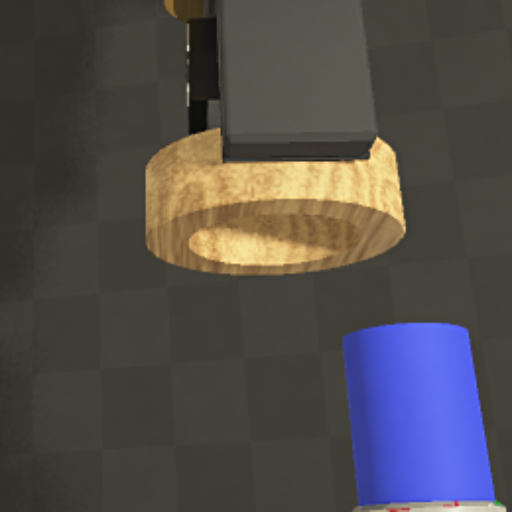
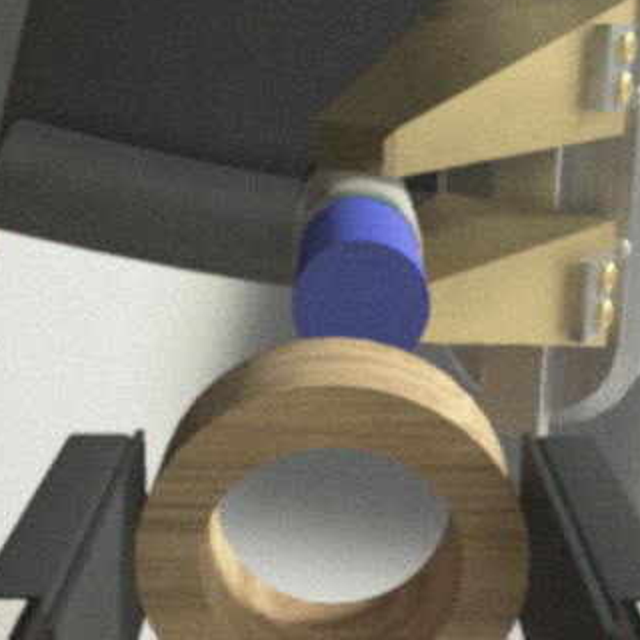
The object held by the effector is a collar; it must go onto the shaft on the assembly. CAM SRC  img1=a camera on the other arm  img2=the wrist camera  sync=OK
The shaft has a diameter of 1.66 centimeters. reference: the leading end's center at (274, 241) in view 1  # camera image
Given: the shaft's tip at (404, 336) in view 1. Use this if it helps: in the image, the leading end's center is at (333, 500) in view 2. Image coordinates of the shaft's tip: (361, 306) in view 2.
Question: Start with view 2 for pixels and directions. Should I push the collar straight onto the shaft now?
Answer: Not yet. Move the collar 3.6 mm to the right and 16.1 mm nearer to the camera. Then slide it straight on.
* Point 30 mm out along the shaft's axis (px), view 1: (377, 130)
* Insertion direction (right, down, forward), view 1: [0.02, 0.87, -0.49]
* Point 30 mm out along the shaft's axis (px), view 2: (370, 438)
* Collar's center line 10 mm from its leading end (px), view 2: (332, 563)
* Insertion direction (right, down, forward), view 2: [-0.01, -0.20, 0.98]
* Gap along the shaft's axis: 14.3 mm
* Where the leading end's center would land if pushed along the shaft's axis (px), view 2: (334, 431)
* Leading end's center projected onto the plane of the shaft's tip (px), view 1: (281, 343)
